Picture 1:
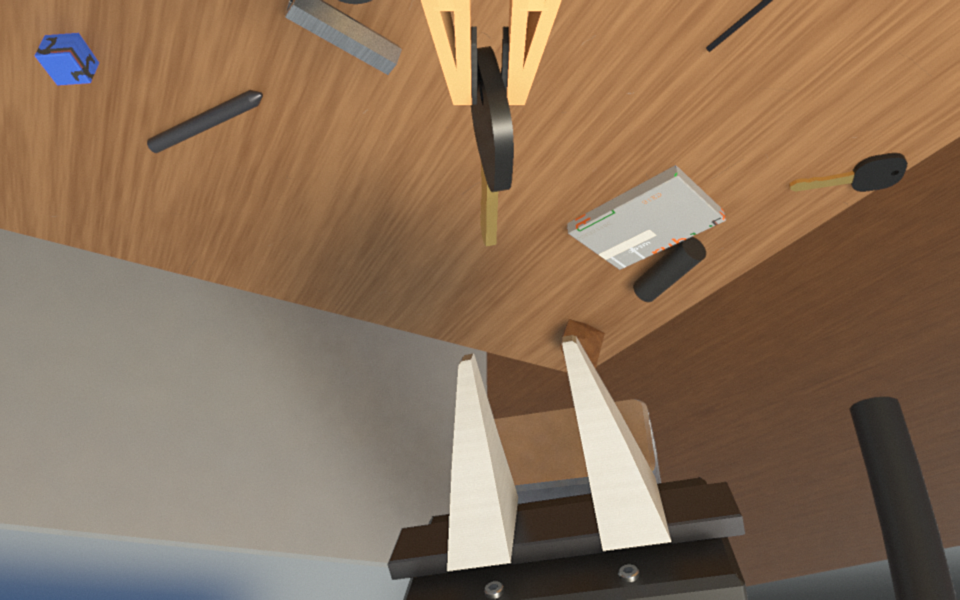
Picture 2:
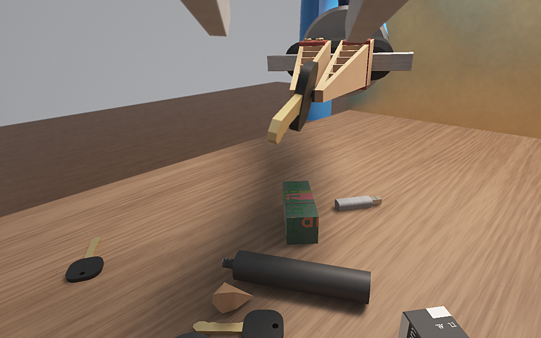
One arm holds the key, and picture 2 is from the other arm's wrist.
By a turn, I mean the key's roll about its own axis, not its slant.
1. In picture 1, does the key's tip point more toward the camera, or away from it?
Away

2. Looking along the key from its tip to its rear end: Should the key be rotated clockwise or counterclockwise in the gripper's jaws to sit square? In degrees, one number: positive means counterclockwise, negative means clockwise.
12
